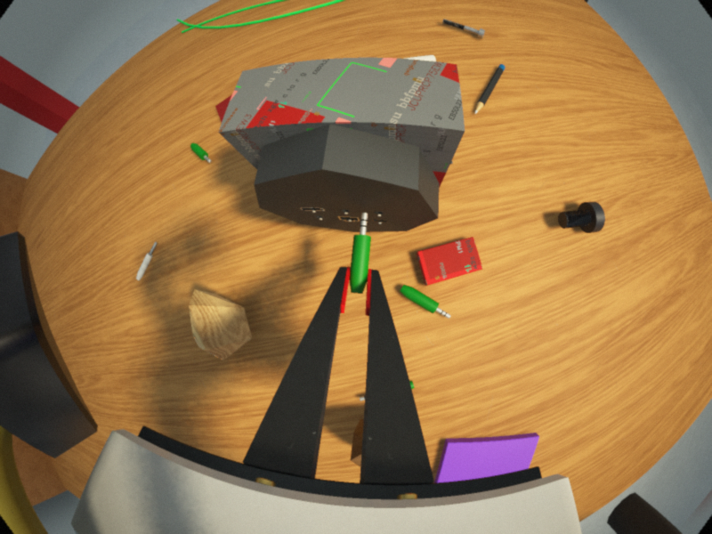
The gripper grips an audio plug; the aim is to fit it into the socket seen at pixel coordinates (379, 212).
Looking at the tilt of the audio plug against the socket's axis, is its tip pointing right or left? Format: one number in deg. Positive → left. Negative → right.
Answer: 0

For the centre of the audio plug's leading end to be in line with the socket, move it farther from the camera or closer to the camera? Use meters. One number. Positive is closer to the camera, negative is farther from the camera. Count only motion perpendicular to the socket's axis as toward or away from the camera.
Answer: -0.006

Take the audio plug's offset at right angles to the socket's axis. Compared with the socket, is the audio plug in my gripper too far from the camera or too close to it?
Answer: It's too close to the camera.

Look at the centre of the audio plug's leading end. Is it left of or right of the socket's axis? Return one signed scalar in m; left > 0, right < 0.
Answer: 0.008

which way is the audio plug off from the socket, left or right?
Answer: left

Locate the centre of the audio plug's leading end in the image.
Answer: (364, 213)

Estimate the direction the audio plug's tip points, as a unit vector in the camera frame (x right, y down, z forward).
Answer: [0.10, -0.99, 0.09]

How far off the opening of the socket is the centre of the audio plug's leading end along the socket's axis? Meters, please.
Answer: 0.003 m

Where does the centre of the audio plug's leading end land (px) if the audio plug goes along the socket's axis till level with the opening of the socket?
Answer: (365, 208)
